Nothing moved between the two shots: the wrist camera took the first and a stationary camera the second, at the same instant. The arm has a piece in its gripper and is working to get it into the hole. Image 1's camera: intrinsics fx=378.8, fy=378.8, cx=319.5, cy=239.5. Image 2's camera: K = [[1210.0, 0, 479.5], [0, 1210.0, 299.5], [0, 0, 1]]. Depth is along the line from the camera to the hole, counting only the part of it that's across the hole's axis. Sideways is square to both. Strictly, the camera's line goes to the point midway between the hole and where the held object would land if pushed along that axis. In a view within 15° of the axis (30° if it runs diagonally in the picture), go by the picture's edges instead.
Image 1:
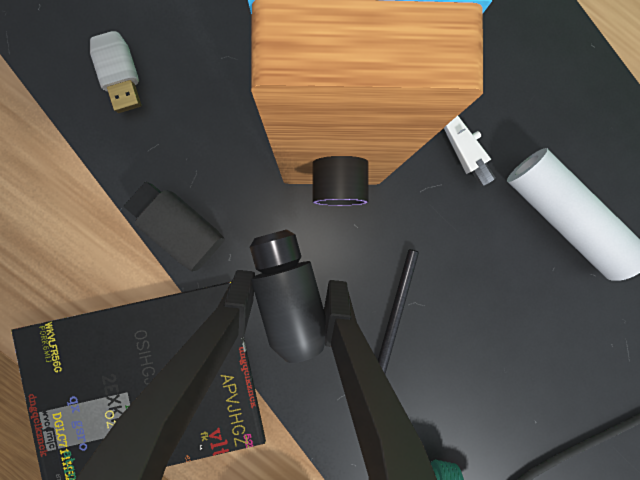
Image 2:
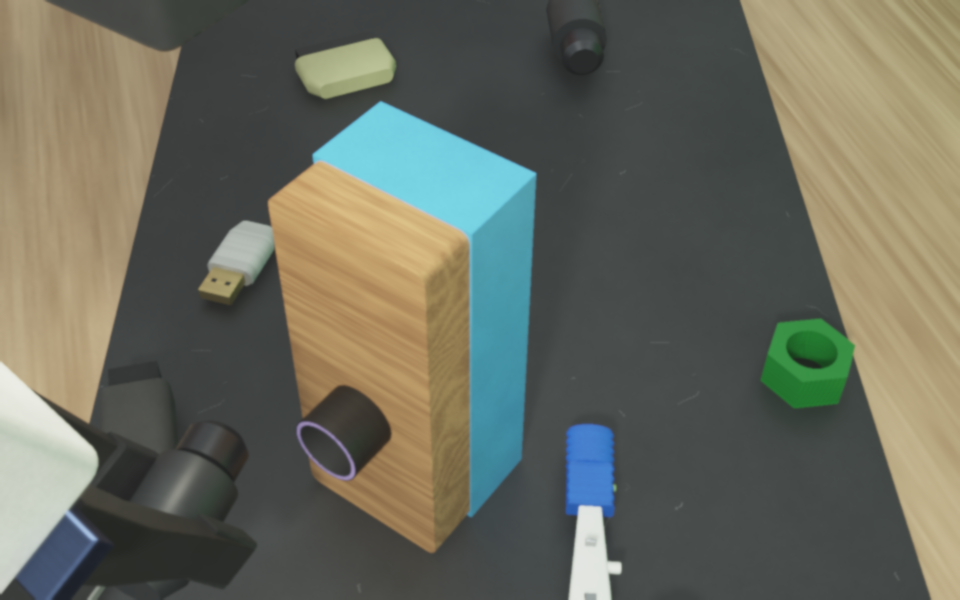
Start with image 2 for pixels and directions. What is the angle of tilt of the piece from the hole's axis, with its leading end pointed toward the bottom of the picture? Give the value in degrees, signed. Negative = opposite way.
-15

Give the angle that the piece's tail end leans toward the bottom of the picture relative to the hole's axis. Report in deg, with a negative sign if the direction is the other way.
15

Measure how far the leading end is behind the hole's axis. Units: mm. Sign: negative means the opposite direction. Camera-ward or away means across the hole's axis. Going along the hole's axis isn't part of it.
13.9

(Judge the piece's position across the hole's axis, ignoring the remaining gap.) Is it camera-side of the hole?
No.
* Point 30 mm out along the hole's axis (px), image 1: (340, 283)

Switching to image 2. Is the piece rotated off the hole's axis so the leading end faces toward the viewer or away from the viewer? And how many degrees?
Away, 5°

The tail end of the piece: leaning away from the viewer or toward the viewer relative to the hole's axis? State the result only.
Toward
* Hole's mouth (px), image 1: (340, 202)
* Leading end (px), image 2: (223, 435)
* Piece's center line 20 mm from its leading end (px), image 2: (186, 495)
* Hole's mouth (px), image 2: (325, 451)
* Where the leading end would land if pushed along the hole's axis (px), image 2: (253, 407)
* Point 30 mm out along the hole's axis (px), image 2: (247, 529)
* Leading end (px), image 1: (270, 233)
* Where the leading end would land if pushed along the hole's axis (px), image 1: (270, 202)
